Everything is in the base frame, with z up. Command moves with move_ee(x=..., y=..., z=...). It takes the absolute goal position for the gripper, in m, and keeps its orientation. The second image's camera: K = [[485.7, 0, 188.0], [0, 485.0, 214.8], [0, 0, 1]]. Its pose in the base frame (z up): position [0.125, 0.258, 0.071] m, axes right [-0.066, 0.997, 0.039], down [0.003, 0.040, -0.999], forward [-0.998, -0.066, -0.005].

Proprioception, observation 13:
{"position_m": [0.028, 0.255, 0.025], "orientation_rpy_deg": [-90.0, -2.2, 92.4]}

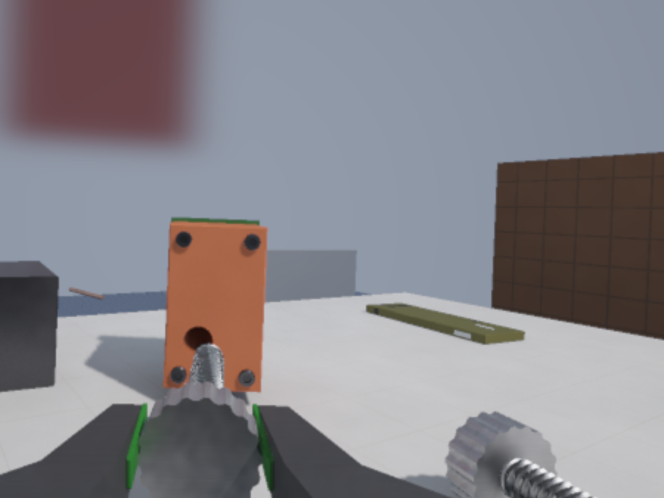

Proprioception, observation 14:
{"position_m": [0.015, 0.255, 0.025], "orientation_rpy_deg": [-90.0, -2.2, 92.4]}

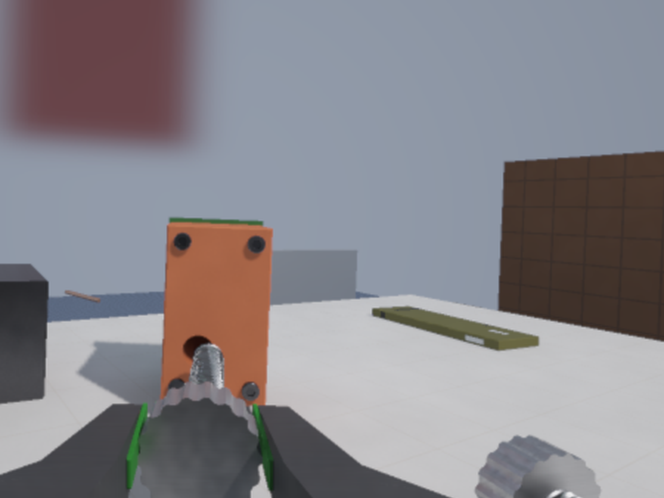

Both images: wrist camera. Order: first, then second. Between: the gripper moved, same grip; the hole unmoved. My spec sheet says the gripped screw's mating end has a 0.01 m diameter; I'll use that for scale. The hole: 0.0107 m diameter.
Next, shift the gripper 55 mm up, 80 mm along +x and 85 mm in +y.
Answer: move_ee(x=0.095, y=0.340, z=0.080)
